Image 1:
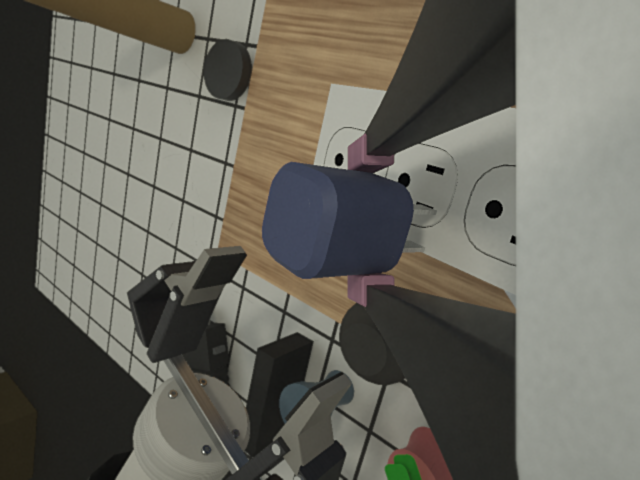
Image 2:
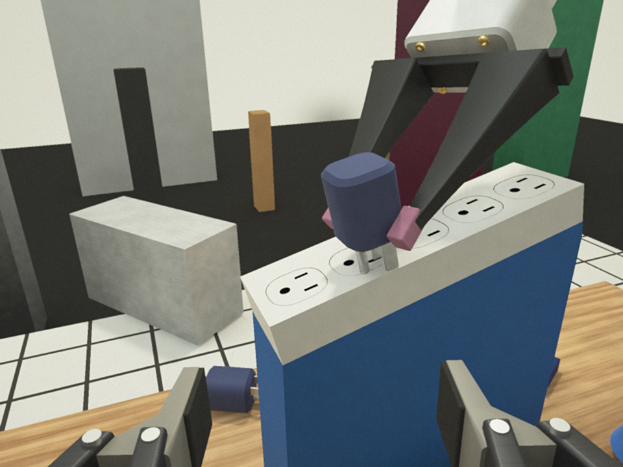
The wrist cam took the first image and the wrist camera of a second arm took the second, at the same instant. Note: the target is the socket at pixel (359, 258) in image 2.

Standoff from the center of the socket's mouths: 0.1 mm
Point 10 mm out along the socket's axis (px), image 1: (398, 182)
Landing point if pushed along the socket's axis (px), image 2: (376, 267)
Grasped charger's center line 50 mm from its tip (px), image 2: (356, 168)
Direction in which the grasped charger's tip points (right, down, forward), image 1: [0.75, 0.00, 0.66]
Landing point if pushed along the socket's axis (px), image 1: (412, 223)
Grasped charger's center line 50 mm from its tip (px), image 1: (294, 219)
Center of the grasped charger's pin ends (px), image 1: (411, 223)
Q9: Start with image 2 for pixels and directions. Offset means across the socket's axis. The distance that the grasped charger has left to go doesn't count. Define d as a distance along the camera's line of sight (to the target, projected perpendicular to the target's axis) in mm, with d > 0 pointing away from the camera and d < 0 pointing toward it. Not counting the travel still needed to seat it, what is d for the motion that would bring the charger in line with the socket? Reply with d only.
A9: 10.9
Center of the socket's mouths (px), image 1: (417, 184)
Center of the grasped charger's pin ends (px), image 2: (376, 267)
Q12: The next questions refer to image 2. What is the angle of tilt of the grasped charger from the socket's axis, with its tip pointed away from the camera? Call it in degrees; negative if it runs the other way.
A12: 0
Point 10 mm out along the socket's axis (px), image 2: (355, 240)
